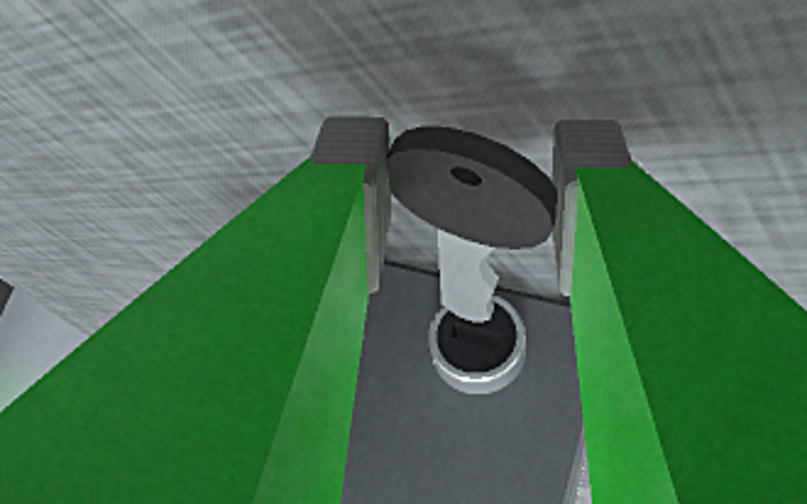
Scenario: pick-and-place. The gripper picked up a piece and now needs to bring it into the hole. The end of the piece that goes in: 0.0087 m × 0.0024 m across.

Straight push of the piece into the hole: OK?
Not yet. Swing the piece's tail end 4° left and 3° away from the camera, pivoting on its tip. Roll it 4° counterclockwise, as seen from its tail end. Shift the piece 0.6 mm right and 2.1 mm away from the camera. Then guide it straight in.
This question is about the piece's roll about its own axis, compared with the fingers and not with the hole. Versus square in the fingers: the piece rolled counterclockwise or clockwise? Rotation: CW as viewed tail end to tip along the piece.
Clockwise
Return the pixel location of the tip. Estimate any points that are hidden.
[469, 312]
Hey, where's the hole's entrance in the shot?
[476, 335]
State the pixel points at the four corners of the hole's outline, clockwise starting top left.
[454, 322], [503, 333], [499, 349], [449, 337]
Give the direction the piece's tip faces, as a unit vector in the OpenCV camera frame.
[0.00, 0.50, 0.87]
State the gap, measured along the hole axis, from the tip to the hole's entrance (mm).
16.2 mm
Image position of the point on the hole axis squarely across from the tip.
[470, 300]
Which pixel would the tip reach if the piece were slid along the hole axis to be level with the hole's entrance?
[474, 346]
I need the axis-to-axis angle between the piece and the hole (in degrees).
5°
